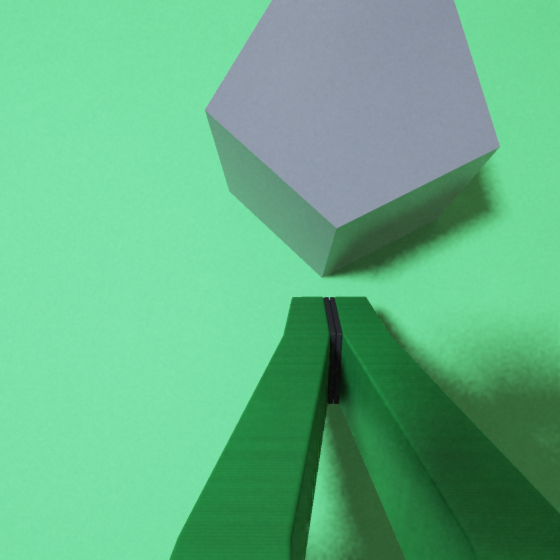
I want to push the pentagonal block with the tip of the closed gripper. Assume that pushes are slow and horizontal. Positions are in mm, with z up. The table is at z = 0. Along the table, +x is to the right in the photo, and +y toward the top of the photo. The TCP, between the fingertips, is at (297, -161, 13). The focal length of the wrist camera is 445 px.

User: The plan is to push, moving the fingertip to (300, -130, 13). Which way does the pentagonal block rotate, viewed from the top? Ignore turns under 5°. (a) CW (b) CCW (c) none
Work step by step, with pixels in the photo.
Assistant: The push goes from (328, 329) to (335, 212).
In the photo, it goes mostly up.
The center of mass is at (343, 138). Projected to the push's height, it's at (340, 153).
The push's line passes through the center of mass.
Pushing up, through the center of mass, slides it with almost no turn.
Answer: c

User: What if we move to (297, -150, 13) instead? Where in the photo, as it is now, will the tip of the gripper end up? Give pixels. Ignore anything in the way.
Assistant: (326, 286)
